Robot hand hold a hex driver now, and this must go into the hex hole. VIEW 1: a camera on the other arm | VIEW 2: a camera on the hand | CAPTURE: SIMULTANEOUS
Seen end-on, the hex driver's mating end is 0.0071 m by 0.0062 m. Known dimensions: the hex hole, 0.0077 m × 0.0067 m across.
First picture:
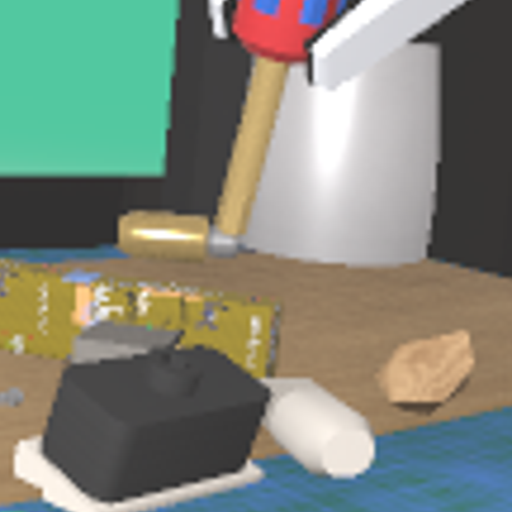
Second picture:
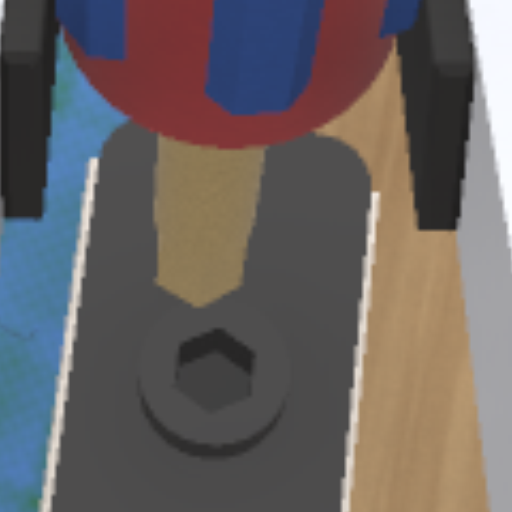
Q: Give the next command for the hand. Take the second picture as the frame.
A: Tilt the hex driver's tail end 5 deg down in the image, pivoting on its tip. Roll it 6 deg clockwise, as seen from its tail end. Move the hex driver 2.2 mm right. Then push it straight in.
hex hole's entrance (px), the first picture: (175, 361)
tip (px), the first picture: (229, 230)
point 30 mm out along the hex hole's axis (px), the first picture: (215, 243)
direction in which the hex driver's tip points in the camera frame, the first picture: [-0.21, 0.92, 0.32]
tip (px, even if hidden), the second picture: (198, 264)
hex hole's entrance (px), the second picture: (214, 370)
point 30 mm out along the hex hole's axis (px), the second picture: (226, 275)
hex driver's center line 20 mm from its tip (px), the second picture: (210, 157)
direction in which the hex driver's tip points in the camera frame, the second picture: [-0.02, 0.44, 0.90]
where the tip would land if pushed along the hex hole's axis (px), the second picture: (189, 373)
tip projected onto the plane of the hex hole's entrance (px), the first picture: (183, 365)
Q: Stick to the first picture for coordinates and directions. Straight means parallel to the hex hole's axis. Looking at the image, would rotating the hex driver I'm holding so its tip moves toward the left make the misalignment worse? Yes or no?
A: No
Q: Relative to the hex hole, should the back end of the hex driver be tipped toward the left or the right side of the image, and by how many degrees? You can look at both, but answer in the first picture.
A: Toward the right side, 4 degrees
